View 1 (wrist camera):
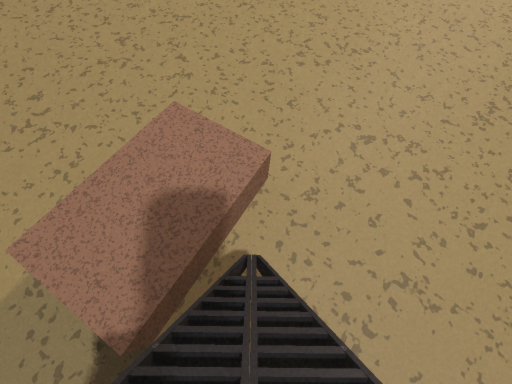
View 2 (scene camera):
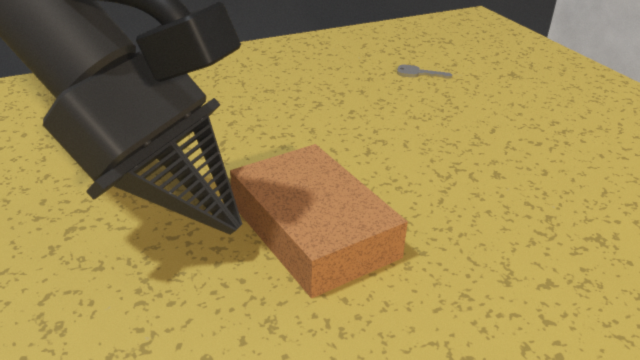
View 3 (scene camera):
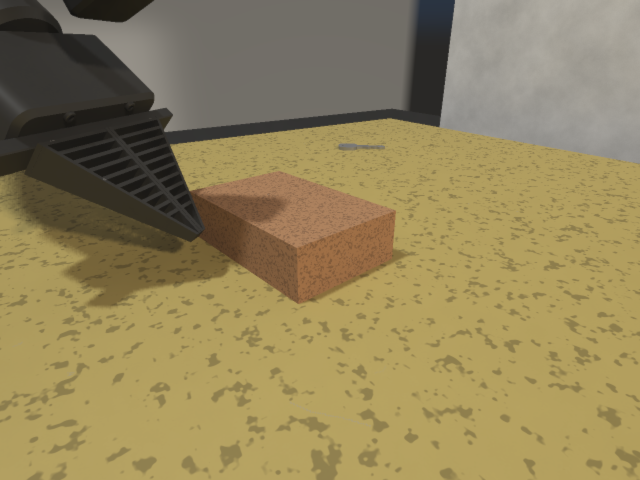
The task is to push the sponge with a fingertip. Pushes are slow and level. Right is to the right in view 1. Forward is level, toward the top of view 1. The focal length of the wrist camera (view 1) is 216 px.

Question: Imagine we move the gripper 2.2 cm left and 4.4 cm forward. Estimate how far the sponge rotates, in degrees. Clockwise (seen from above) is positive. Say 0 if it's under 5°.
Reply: -25

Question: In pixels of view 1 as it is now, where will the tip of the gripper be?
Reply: [207, 168]

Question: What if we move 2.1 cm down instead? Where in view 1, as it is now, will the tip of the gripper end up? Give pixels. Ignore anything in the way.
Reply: [251, 267]

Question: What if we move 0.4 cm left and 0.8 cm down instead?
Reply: [243, 263]

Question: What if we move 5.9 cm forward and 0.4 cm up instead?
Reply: [252, 140]
